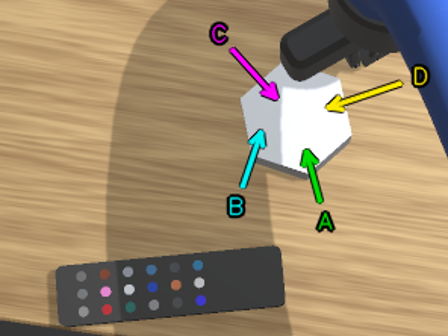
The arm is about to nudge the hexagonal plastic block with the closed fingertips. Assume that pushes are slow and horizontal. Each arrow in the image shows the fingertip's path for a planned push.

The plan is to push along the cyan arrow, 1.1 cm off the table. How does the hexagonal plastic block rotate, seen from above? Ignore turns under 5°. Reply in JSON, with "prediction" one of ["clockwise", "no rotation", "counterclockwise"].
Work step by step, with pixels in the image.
The push goes from (242, 186) to (261, 132).
In the image, it goes mostly up.
The center of mass is at (295, 120).
The push's line passes left of the center of mass.
Pushing up, left of the center of mass, turns it clockwise.
Answer: {"prediction": "clockwise"}
